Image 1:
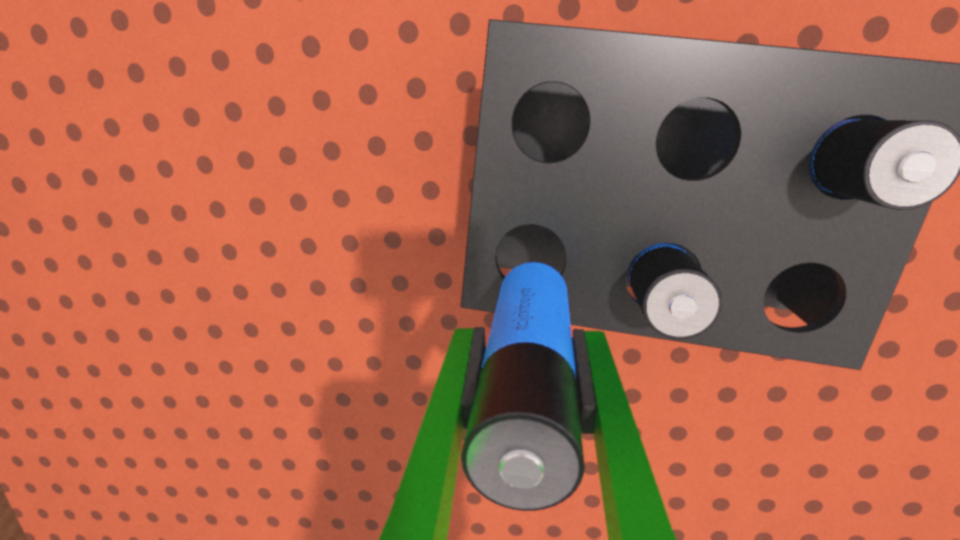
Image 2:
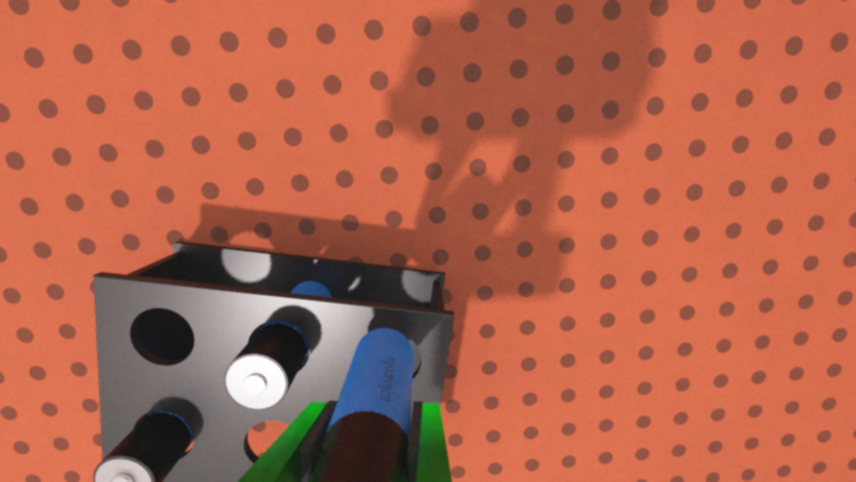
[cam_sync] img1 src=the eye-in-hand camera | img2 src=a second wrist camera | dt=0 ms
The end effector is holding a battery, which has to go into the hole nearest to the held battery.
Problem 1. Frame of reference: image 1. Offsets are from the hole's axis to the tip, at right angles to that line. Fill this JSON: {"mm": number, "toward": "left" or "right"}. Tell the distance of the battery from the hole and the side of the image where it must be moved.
{"mm": 2.2, "toward": "left"}
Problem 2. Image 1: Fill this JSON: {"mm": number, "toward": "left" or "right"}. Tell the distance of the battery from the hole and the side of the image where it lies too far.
{"mm": 2.2, "toward": "right"}
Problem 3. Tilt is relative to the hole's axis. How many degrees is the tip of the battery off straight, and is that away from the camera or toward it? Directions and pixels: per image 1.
2°, toward the camera
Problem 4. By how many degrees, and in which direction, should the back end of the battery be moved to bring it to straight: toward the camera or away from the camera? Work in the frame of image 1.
2°, toward the camera
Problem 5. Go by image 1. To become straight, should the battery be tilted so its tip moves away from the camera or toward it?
It should be tilted so its tip moves away from the camera.
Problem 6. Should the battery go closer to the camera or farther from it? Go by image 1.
Closer
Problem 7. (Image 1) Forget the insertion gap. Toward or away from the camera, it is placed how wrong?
Too far away from the camera
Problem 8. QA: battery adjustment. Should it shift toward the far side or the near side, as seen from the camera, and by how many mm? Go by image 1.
Near side, 6.9 mm
